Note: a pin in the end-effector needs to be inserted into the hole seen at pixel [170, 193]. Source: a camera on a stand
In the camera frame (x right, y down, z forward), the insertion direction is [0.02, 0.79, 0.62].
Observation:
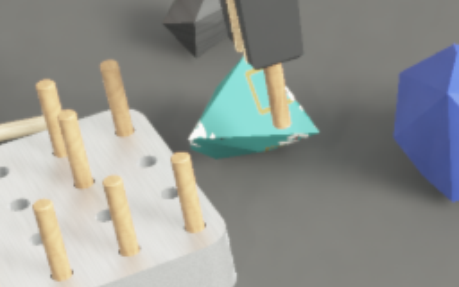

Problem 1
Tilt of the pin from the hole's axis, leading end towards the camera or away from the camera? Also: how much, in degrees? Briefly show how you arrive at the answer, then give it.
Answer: Leading end at [282, 124]
20 mm back along its center line: [273, 73]
If it were straight, that would be at [272, 72]
The difference has a component of 1.2 px towards the camera
At about 1.67 px/mm, that's 1.2 / 1.67 = 0.7 mm
Its rear end leans asin(0.7 / 20) = 2° that way, so its leading end points away from the camera
Final answer: Away, 2 degrees
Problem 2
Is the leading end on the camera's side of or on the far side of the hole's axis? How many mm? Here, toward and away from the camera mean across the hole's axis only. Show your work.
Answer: Leading end at [282, 124], hole at [170, 193]
Gap along the axis ≈ 13.0 mm
Pushed straight in, it lands at [287, 157]
Its miss has a component of 13.9 px away from the camera
Scale that way ≈ 1.75 px/mm
Offset = 13.9 / 1.75 = 7.9 mm
Final answer: Far side, 7.9 mm
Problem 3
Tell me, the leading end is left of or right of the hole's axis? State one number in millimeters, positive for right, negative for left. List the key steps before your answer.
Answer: Leading end at [282, 124], hole at [170, 193]
Gap along the axis ≈ 13.0 mm
Pushed straight in, it lands at [287, 157]
Its miss has a component of 122.1 px right
Scale that way ≈ 3.17 px/mm
Offset = 122.1 / 3.17 = 38.5 mm
Final answer: +38.5
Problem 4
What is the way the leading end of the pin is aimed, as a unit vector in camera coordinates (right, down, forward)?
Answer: [0.01, 0.77, 0.64]
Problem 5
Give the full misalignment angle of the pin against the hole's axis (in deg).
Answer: 2 degrees
